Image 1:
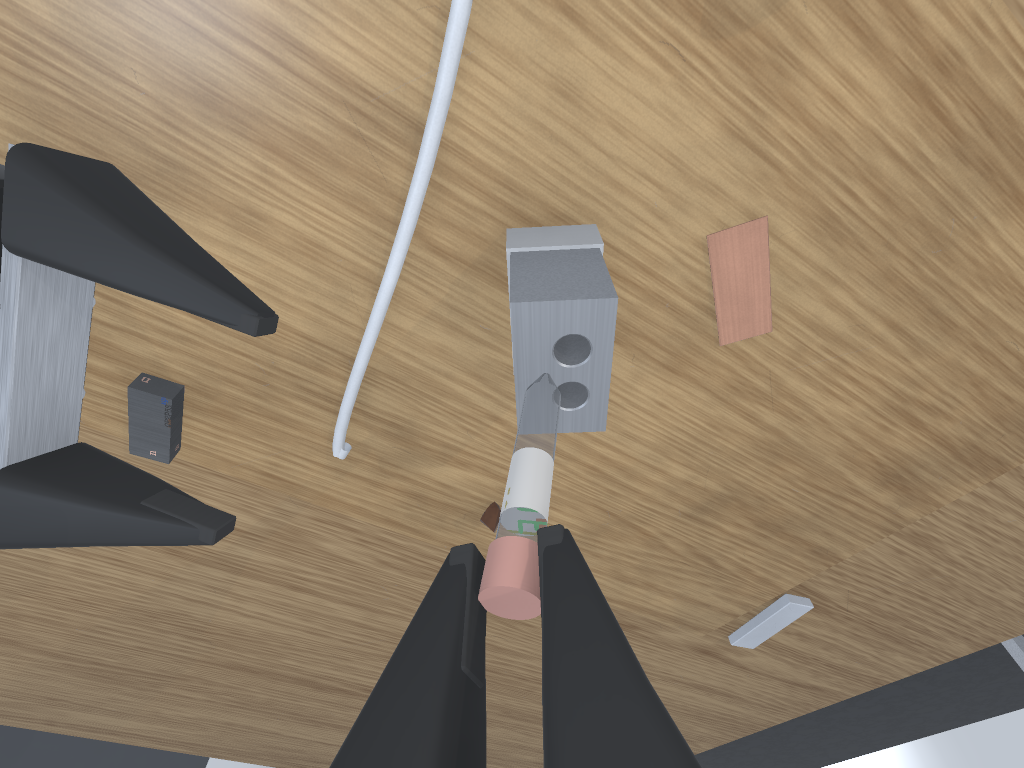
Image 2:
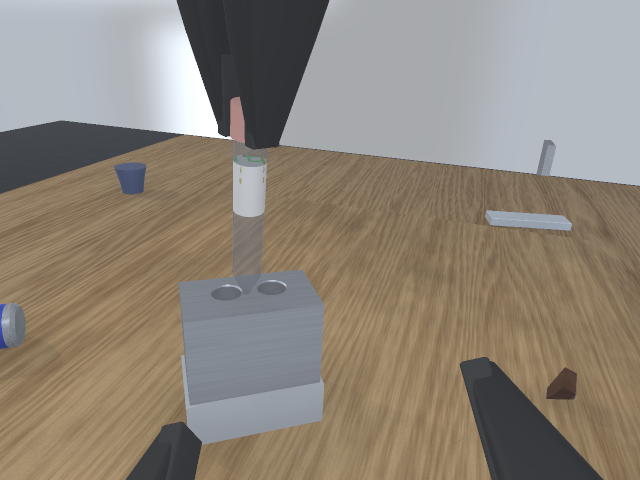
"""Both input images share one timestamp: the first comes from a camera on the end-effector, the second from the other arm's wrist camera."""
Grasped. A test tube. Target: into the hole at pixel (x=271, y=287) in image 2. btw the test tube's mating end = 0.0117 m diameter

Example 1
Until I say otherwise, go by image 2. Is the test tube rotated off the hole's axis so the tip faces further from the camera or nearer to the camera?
further
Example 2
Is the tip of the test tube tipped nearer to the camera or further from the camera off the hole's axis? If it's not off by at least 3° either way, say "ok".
further
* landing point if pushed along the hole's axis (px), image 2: [246, 301]
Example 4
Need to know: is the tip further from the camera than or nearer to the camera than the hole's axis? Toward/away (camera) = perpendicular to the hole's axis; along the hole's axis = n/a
nearer
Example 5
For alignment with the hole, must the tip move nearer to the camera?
no
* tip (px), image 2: [246, 292]
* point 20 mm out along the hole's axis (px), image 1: [576, 435]
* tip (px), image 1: [546, 376]
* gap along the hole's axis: 4.2 mm
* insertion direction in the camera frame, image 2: [-0.05, 0.92, 0.40]
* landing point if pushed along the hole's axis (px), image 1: [545, 369]
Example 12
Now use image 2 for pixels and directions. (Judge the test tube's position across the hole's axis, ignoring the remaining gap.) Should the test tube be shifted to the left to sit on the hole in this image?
No
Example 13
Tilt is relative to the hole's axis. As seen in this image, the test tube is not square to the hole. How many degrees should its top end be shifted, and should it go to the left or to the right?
2 degrees, to the left
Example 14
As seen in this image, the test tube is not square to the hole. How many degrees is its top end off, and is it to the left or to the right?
2 degrees, to the right
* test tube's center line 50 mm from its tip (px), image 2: [249, 182]
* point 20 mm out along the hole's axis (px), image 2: [271, 245]
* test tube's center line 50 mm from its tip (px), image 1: [527, 494]
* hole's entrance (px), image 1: [570, 396]
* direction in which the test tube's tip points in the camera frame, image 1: [0.15, -0.62, 0.77]
